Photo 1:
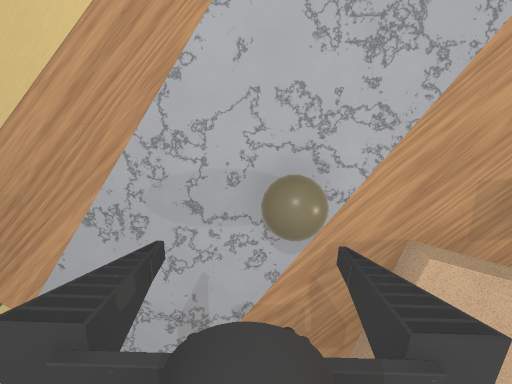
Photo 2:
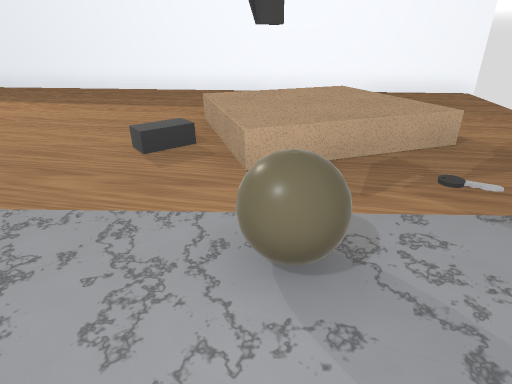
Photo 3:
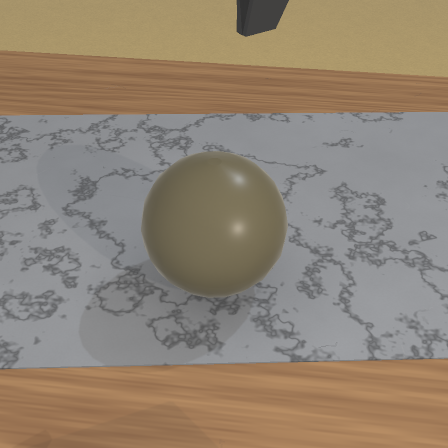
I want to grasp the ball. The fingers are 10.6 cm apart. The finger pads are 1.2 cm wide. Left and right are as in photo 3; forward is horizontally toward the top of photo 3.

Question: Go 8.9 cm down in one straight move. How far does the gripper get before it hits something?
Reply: About 6.2 cm
